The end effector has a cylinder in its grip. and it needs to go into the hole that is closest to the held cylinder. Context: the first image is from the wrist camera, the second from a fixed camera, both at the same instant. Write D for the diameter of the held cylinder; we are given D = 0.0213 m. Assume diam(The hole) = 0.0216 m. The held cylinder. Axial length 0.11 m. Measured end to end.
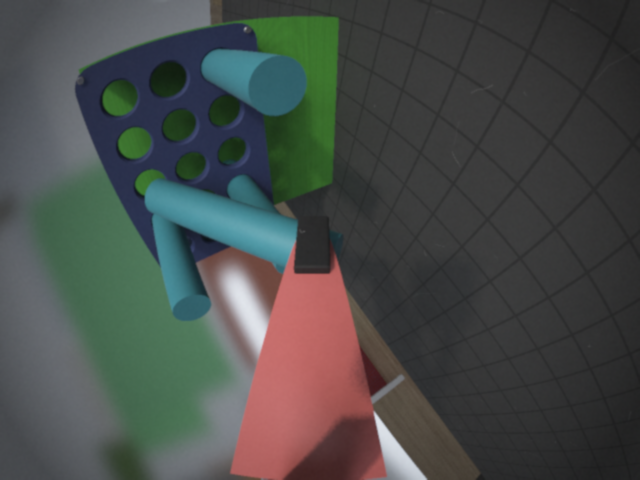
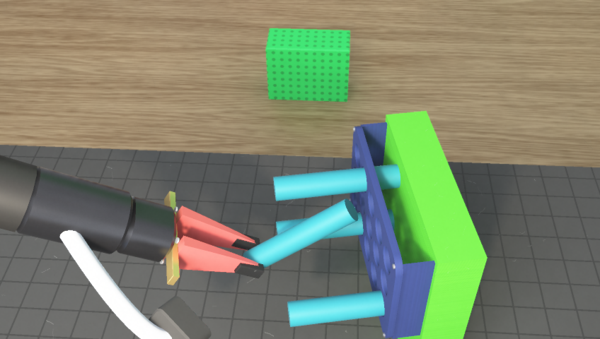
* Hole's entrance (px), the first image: (150, 185)
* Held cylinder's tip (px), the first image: (158, 196)
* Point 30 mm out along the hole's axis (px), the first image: (154, 210)
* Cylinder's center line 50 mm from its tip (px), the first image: (220, 218)
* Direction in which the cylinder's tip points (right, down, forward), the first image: [-0.92, -0.31, 0.23]
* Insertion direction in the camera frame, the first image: [-0.55, -0.62, 0.56]
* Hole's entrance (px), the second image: (371, 204)
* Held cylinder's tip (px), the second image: (351, 209)
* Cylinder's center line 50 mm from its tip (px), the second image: (303, 234)
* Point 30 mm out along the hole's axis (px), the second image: (336, 208)
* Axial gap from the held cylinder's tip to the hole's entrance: 17 mm
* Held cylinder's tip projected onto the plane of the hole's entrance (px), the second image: (370, 207)
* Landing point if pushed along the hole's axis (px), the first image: (156, 183)
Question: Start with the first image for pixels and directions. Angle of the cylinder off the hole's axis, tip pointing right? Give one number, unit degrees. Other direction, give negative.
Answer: -34
